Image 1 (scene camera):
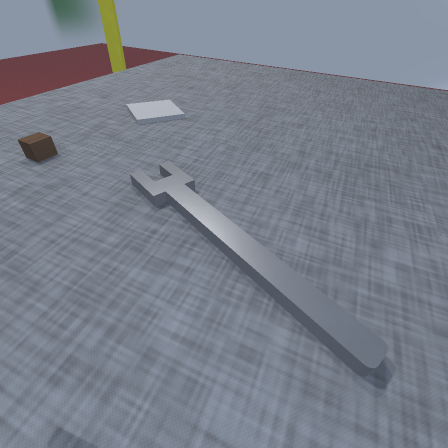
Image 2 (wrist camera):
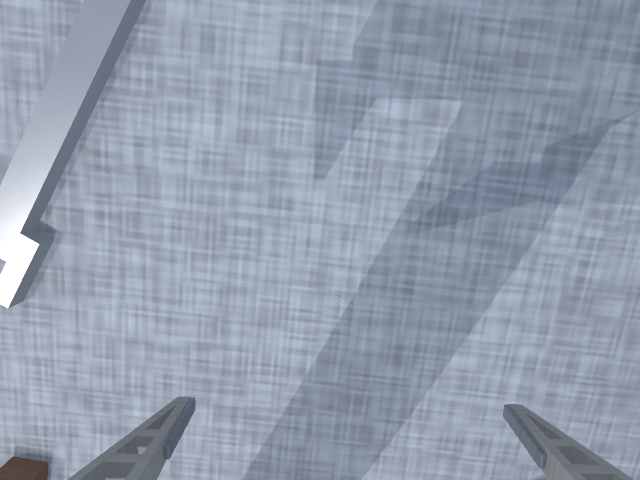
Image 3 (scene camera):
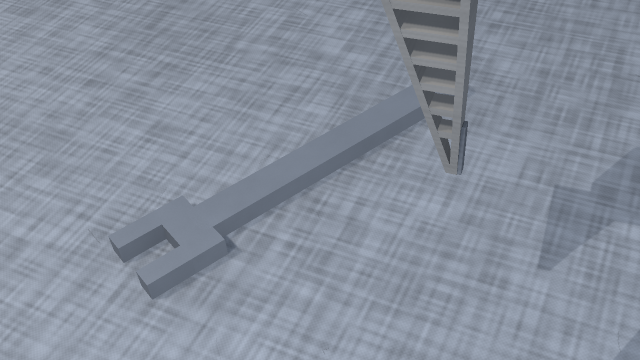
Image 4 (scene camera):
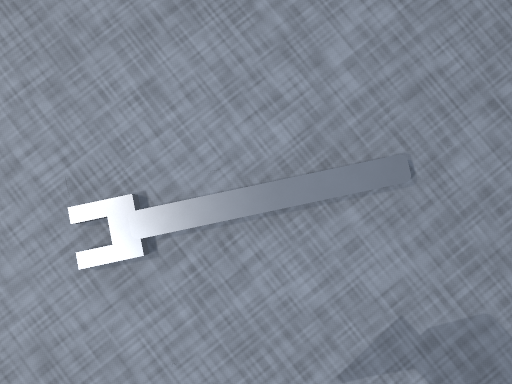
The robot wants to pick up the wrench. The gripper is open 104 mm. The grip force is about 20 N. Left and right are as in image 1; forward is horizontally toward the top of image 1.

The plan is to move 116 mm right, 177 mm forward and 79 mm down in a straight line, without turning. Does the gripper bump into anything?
No.
